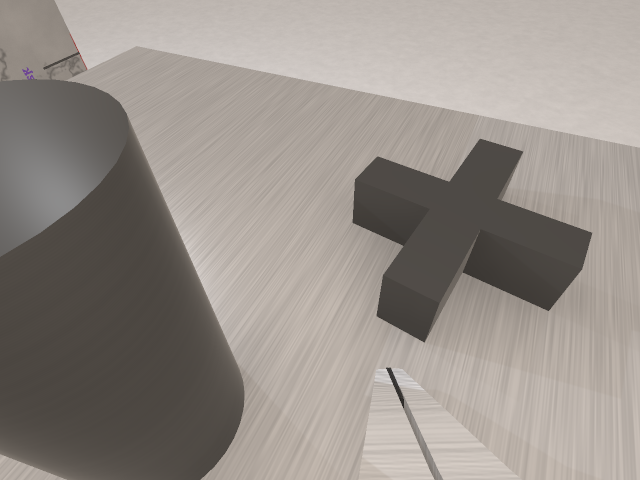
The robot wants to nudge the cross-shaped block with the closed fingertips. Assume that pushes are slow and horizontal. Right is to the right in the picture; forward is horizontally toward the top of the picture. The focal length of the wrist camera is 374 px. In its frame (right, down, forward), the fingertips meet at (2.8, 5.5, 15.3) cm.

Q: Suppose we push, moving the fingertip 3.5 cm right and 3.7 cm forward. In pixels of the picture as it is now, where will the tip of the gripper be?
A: (453, 297)

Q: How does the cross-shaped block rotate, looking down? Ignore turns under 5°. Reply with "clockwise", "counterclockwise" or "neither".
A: counterclockwise
